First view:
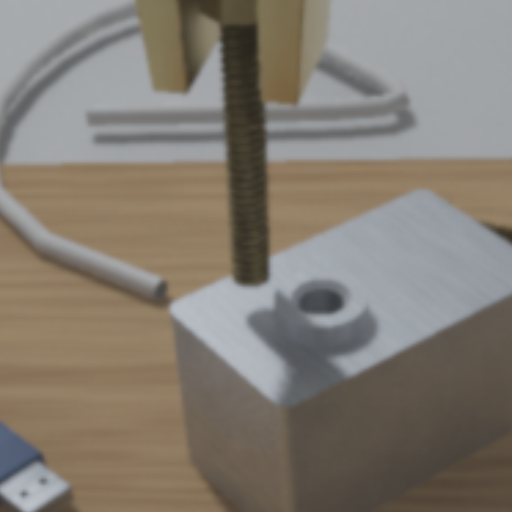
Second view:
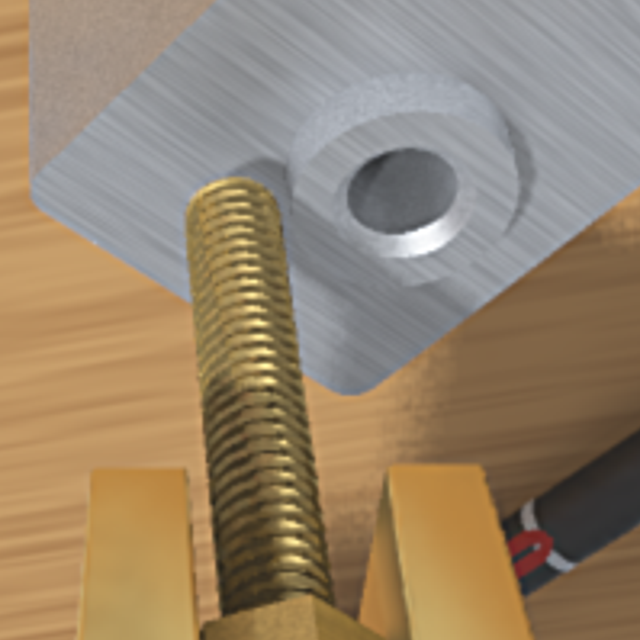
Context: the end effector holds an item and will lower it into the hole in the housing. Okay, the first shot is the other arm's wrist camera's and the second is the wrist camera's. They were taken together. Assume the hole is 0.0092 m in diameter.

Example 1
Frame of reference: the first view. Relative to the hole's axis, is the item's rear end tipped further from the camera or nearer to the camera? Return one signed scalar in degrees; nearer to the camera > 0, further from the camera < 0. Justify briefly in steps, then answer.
Tip at (251, 278)
30 mm back along its center line: (245, 126)
If it were straight, that would be at (241, 133)
The difference has a component of 6.9 px further from the camera
At about 2.95 px/mm, that's 6.9 / 2.95 = 2.3 mm
Its rear end leans asin(2.3 / 30) = 4° that way, so its tip points nearer to the camera
Answer: -4
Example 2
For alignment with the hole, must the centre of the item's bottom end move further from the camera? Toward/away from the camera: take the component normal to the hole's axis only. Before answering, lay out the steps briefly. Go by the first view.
The first view: tip at (251, 278), hole at (321, 296)
The second view: tip at (231, 214), hole at (404, 203)
Let g be the gap along the axis, d the offset away from the first view's camera, and s the offset to the right in the first view
s ≈ -13.7 mm
In the first view it looks 3.7 mm out along the axis: 0.81 g + 0.58 d + 0.02 s = 3.7
In the second view it looks -1.9 mm out along the axis: 0.66 g - 0.75 d - 0.01 s = -1.9
Solving: g = 1.8 mm, d = 4.3 mm
Answer: No
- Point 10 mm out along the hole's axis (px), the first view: (320, 252)
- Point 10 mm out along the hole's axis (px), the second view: (418, 286)
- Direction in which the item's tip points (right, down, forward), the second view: [-0.01, -0.73, 0.68]
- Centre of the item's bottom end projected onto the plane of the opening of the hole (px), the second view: (230, 199)
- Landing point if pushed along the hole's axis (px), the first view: (251, 286)
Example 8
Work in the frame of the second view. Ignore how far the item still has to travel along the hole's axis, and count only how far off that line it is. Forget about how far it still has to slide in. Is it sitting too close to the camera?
Yes
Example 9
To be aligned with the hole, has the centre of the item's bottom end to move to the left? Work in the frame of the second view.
No
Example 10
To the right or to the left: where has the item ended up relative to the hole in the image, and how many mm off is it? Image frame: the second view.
To the left, 14.0 mm
